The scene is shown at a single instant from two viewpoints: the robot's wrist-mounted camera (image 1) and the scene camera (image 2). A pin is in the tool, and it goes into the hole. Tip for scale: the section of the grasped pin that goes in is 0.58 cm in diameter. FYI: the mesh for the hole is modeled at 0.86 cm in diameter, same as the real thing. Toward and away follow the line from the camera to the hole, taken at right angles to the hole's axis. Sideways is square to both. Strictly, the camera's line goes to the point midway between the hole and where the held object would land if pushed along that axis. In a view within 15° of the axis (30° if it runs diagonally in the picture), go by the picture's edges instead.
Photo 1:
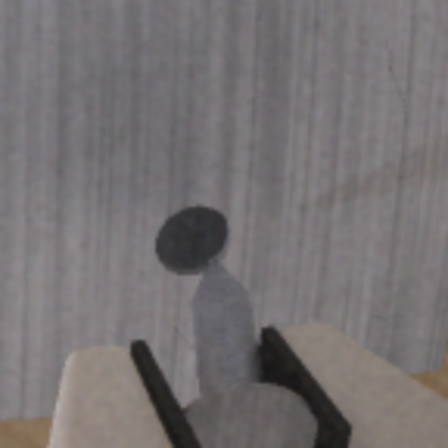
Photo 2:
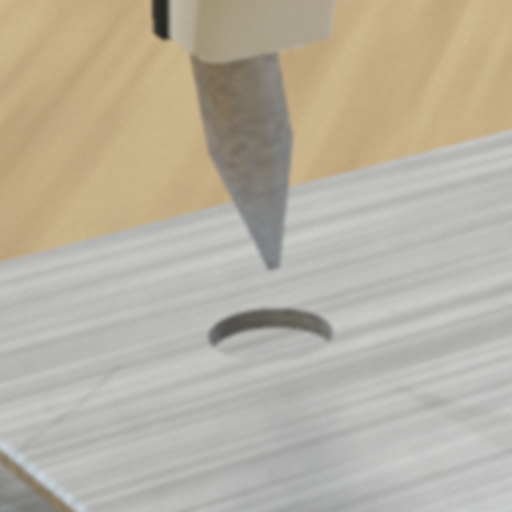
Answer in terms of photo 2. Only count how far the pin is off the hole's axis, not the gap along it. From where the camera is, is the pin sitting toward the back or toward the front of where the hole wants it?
front
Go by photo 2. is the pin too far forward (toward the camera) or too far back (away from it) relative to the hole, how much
too far forward, 1 mm
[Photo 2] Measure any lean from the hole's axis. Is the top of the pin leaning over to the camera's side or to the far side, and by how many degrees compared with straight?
To the far side, 6 degrees.
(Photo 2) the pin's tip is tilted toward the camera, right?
yes
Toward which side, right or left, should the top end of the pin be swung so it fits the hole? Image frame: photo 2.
right
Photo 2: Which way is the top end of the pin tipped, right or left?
It's tipped left.
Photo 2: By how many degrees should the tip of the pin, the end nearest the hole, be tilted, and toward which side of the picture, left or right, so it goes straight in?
7° to the left
